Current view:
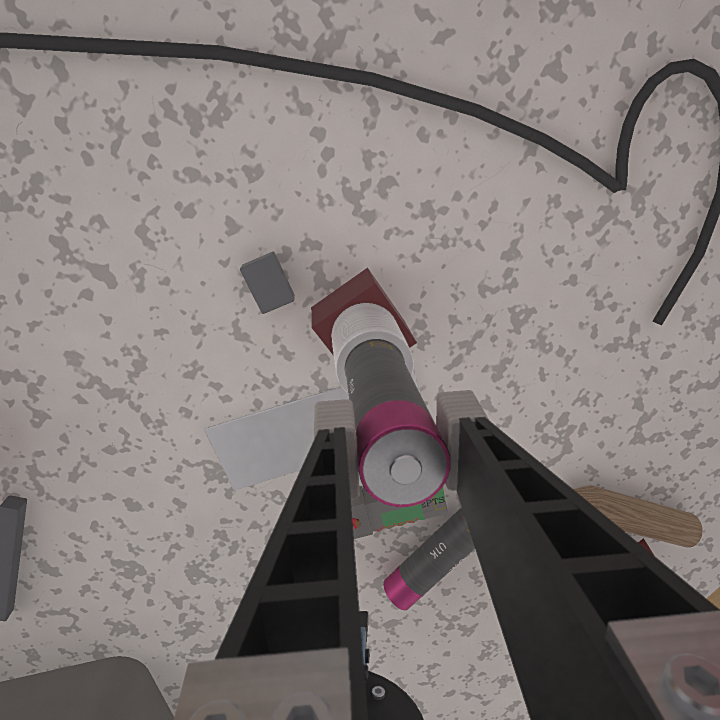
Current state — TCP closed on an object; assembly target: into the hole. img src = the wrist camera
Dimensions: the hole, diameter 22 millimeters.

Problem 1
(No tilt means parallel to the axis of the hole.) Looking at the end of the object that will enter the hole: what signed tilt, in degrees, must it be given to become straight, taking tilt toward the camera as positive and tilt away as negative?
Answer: 5°
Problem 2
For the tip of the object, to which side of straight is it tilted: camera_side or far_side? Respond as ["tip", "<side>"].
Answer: ["tip", "far_side"]
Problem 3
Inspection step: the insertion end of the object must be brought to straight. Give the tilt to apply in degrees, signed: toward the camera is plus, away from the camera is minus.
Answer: 5°
